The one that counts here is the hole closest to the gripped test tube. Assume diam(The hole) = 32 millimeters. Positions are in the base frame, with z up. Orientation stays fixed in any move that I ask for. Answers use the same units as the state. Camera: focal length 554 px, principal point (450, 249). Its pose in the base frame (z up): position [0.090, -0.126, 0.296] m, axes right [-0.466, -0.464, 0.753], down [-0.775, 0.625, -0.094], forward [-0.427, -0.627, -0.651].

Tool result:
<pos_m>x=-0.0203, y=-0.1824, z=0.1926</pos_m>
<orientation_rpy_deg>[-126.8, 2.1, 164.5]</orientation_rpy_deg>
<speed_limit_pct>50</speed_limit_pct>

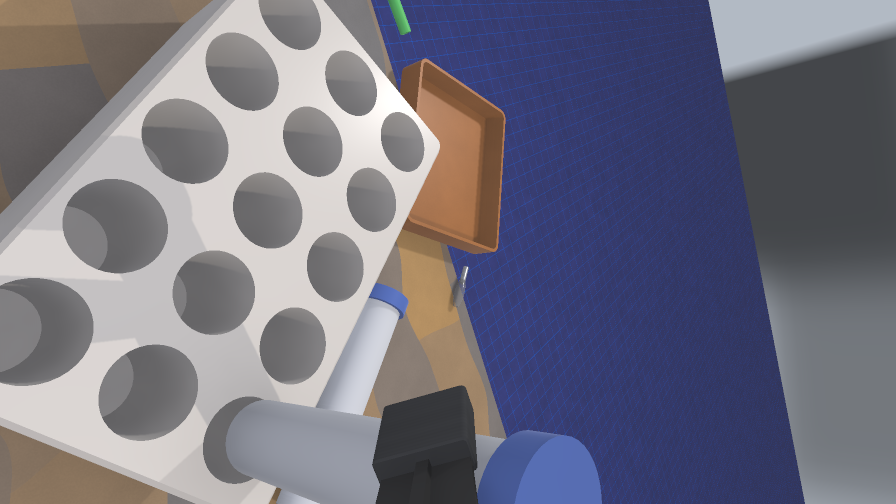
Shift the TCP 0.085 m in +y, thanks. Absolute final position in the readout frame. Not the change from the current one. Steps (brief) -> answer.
Now at x=-0.0203, y=-0.1824, z=0.1926
Move by x=0.0000, y=0.0850, z=0.0000
x: -0.0203 + 0.0000 = -0.0203
y: -0.1824 + 0.0850 = -0.0974
z: 0.1926 + 0.0000 = 0.1926
=> x=-0.0203, y=-0.0974, z=0.1926
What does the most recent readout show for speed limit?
50%
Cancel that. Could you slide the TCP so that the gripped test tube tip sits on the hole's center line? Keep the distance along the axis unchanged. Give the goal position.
x=-0.0162, y=-0.1780, z=0.1926
